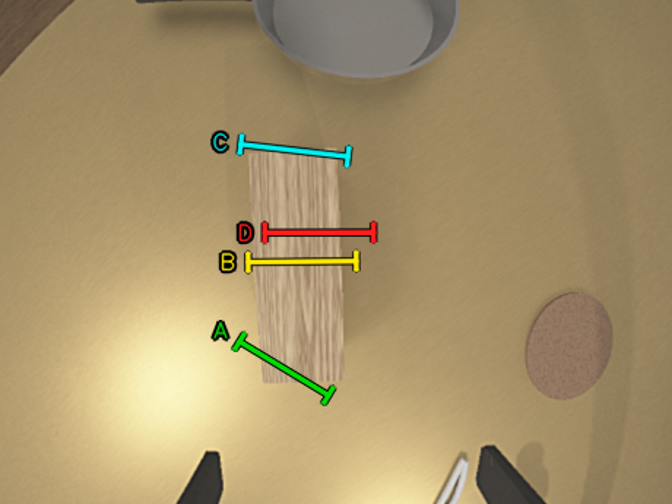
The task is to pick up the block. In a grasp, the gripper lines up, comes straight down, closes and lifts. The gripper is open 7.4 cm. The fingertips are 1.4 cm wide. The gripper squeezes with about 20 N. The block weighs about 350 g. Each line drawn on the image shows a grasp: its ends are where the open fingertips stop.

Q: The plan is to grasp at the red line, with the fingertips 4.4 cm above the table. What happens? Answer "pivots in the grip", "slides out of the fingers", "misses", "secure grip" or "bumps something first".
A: bumps something first
